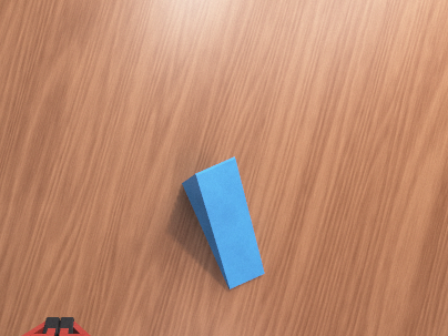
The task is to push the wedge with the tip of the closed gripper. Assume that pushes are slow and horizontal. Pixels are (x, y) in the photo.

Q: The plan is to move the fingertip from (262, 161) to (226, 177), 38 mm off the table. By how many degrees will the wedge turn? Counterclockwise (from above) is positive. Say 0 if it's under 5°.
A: 15

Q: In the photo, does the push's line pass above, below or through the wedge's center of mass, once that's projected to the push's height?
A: Above it

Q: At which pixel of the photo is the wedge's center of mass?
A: (221, 211)

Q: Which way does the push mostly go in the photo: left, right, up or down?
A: left
